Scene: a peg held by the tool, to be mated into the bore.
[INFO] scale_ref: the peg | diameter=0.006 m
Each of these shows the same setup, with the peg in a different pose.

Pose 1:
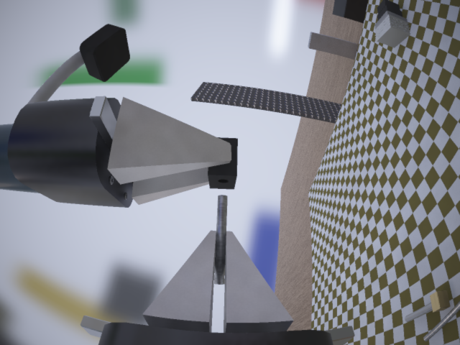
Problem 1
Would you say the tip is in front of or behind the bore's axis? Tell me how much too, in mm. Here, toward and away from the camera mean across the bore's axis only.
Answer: 0.0 mm
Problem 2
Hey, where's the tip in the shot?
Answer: x=222, y=196
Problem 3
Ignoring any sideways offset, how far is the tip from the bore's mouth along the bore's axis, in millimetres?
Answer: 9.7 mm

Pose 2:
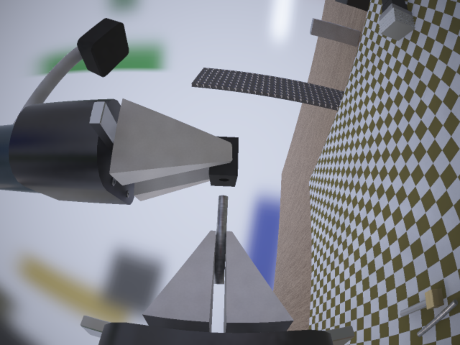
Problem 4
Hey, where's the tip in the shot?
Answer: x=223, y=196
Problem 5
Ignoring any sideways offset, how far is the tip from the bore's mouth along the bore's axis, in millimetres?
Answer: 10.8 mm

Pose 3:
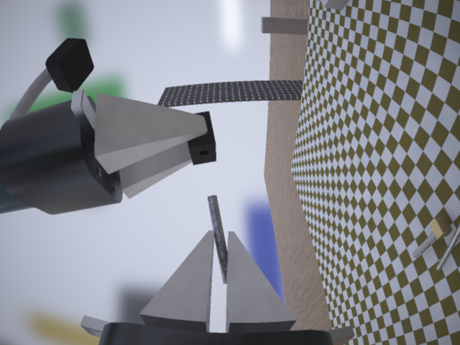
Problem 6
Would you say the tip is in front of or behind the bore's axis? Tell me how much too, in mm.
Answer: 0.2 mm in front
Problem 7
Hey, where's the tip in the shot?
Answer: x=212, y=196
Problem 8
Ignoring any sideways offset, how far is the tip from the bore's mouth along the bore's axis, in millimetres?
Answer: 29.9 mm

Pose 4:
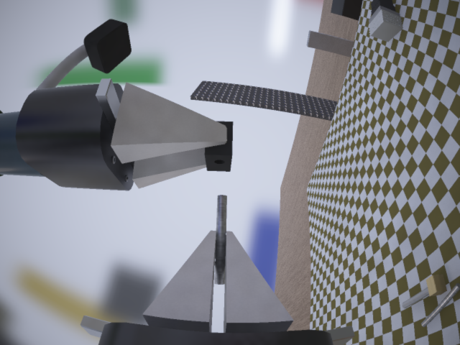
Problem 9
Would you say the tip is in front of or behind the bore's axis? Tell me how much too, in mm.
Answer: 3.2 mm in front
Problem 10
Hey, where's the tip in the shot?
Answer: x=222, y=196
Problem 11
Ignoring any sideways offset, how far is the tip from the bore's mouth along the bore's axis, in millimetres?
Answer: 23.8 mm
